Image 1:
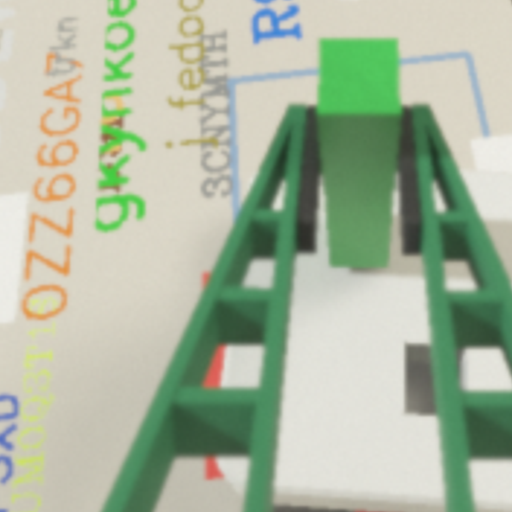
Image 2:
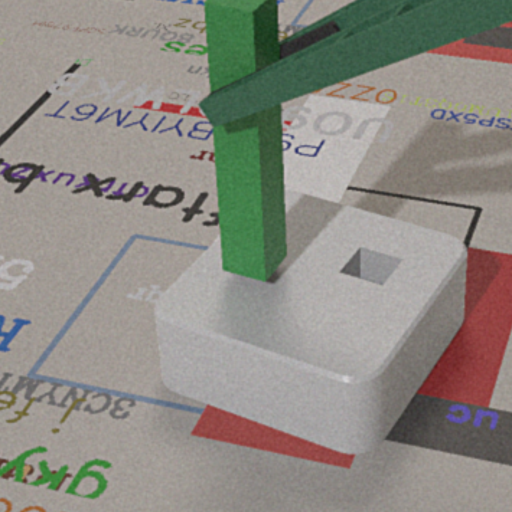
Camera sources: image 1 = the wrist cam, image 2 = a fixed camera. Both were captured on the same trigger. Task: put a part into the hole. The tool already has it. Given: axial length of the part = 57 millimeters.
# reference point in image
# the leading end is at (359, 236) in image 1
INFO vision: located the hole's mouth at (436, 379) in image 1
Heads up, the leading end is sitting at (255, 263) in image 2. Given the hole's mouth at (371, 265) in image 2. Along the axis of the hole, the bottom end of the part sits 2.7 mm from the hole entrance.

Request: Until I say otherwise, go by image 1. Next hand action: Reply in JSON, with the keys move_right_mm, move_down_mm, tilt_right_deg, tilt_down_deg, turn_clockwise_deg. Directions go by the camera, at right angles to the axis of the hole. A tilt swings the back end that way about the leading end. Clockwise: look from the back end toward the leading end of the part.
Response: {"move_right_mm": 11.4, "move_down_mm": 19.9, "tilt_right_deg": 0, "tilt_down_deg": 0, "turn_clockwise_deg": 3}
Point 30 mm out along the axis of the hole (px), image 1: (451, 330)
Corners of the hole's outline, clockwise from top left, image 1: (404, 342), (467, 346), (468, 418), (403, 414)
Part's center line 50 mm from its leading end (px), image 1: (359, 102)
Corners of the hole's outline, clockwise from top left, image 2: (360, 246), (403, 259), (382, 285), (338, 272)
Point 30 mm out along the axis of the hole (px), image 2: (372, 136)
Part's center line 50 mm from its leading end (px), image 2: (242, 34)
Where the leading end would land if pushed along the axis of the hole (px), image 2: (255, 273)
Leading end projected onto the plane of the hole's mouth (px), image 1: (359, 242)
